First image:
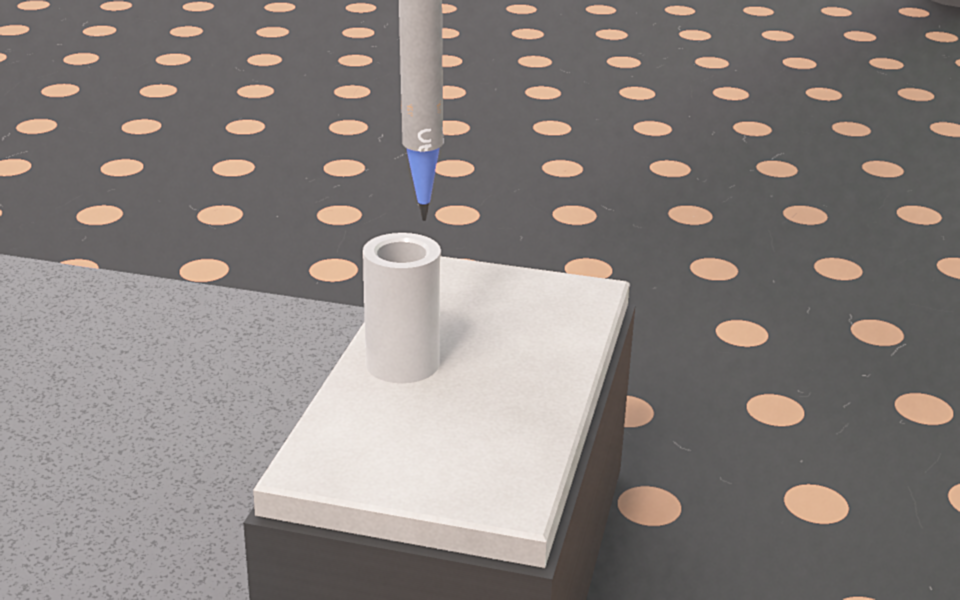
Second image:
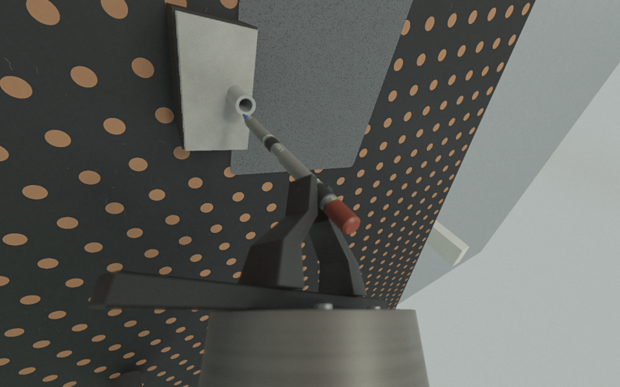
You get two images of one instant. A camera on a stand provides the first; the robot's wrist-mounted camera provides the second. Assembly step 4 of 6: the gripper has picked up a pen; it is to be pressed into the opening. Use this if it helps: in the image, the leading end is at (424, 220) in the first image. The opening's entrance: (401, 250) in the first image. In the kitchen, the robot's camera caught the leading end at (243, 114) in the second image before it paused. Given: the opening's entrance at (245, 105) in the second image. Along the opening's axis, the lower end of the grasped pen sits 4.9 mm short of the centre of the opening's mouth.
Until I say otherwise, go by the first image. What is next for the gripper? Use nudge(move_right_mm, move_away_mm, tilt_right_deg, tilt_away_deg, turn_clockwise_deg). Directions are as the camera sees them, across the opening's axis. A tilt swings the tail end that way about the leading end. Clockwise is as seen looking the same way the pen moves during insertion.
nudge(-4.6, -4.0, 1, 3, 0)

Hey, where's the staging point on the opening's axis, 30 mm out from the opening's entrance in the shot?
(400, 112)

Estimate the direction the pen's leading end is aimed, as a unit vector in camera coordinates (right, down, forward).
[-0.01, 0.85, 0.53]

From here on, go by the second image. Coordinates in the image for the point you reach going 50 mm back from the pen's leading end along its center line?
(266, 138)

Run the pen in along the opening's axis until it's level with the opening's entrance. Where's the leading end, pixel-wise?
(241, 112)

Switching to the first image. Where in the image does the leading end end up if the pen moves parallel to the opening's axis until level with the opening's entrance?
(424, 241)

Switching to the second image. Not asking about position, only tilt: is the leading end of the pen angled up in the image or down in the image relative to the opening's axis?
Down

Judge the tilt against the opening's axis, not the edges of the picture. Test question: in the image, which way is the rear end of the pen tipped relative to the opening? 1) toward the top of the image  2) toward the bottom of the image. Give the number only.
1
